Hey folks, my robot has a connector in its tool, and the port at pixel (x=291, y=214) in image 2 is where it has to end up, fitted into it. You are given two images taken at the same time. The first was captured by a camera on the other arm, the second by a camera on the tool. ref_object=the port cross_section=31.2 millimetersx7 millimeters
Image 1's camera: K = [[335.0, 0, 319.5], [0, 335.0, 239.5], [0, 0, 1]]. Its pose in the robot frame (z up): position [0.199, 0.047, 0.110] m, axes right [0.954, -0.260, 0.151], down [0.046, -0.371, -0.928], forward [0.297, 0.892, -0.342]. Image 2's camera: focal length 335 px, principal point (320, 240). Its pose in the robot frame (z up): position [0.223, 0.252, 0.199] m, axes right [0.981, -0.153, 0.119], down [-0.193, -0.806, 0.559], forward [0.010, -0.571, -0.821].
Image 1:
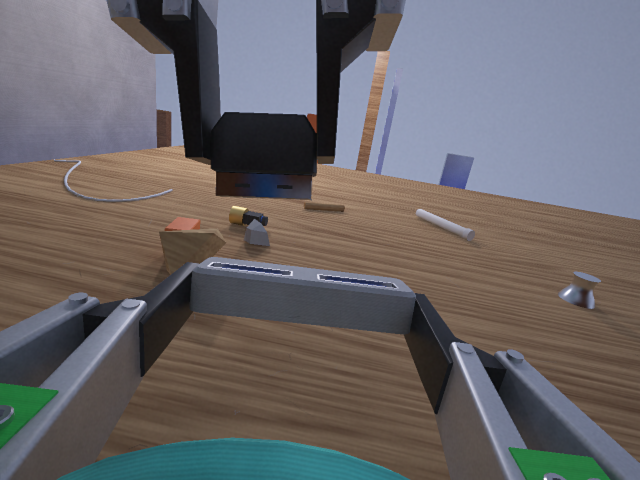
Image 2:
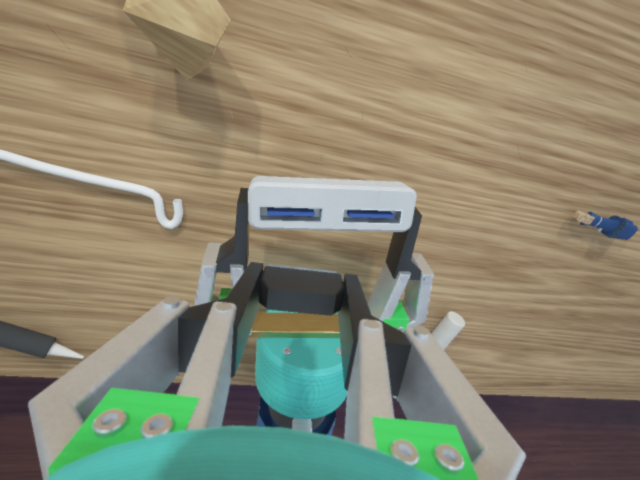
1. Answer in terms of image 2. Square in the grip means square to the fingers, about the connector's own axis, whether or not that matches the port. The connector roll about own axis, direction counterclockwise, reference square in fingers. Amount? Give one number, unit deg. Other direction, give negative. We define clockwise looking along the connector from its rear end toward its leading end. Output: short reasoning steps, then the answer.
Across its leading end, its midline runs from (268, 270) to (335, 277)
Square in the fingers, that would run from (268, 270) to (335, 277)
So it's rolled about 0°
Final answer: 0
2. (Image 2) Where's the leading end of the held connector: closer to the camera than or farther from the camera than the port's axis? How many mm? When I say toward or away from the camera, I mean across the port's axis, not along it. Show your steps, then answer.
Image 2: leading end at (302, 274), port at (291, 214)
Image 1: leading end at (265, 198), port at (251, 269)
Let g be the gap along the axis, d the offset away from image 2's camera, and s the offset to the right in image 2
s ≈ 0.9 mm
In image 2 it looks 27.3 mm out along the axis: 0.3 g + 0.95 d - 0.01 s = 27.3
In image 1 it looks 23.4 mm out along the axis: 0.97 g - 0.24 d + 0.01 s = 23.4
Solving: g = 29.0 mm, d = 19.6 mm
Final answer: 19.6 mm farther
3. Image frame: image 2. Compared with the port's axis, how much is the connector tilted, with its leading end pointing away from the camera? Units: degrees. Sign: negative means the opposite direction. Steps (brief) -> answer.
Leading end at (302, 274)
20 mm back along its center line: (301, 295)
If it were straight, that would be at (305, 297)
The difference has a component of 3.3 px closer to the camera
At about 2.18 px/mm, that's 3.3 / 2.18 = 1.5 mm
Its rear end leans asin(1.5 / 20) = 4° that way, so its leading end points farther from the camera
Final answer: 4
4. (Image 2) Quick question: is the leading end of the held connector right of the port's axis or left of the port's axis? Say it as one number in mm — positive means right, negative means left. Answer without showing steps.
0.9
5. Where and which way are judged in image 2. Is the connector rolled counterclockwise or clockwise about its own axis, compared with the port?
clockwise
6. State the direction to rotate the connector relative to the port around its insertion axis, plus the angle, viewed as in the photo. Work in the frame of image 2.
counterclockwise, 4°
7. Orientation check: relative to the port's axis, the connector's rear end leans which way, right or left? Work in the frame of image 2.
left
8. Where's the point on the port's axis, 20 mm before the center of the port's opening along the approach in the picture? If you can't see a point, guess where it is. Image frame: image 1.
(256, 218)
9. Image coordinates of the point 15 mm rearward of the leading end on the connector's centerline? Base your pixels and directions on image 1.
(266, 151)
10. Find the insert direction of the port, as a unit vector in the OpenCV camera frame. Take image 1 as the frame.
[-0.13, 0.98, 0.14]
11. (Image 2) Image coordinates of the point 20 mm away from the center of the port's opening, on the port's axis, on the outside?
(293, 227)
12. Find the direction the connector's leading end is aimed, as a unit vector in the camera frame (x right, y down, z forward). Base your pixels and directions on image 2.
[-0.04, -0.31, 0.95]
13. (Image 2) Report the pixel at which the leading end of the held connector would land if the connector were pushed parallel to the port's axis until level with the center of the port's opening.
(298, 248)
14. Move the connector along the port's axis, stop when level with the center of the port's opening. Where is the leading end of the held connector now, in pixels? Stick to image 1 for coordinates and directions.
(255, 283)
